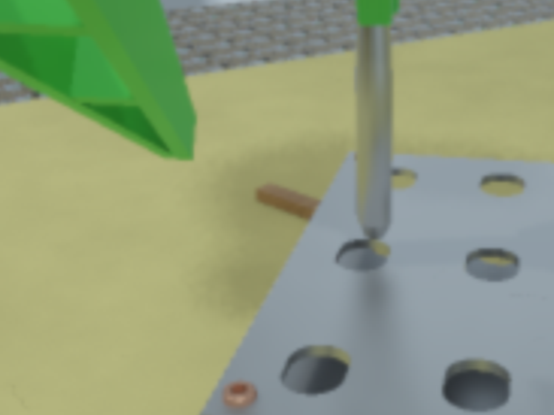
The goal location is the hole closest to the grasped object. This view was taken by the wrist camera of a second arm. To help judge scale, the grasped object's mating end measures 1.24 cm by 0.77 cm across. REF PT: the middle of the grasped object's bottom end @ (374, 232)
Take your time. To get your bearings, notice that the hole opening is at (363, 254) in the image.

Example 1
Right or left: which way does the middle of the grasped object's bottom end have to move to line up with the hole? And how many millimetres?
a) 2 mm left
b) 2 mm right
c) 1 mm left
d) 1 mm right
a
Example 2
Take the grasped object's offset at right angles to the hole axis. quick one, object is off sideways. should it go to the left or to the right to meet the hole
to the left
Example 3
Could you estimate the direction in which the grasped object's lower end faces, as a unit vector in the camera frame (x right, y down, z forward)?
[0.01, 0.95, 0.31]
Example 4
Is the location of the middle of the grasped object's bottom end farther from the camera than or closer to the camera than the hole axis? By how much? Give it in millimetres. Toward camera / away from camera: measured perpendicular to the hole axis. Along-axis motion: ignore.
0 mm
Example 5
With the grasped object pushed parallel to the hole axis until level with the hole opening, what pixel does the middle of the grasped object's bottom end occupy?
(374, 254)
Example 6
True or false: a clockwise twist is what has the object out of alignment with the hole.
False
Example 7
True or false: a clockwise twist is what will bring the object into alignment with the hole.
True
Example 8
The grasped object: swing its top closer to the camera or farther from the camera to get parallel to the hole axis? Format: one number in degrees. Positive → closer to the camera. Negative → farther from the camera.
1
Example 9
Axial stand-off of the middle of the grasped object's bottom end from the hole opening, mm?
5 mm
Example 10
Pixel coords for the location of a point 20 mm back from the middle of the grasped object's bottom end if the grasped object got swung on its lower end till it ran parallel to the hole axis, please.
(373, 147)
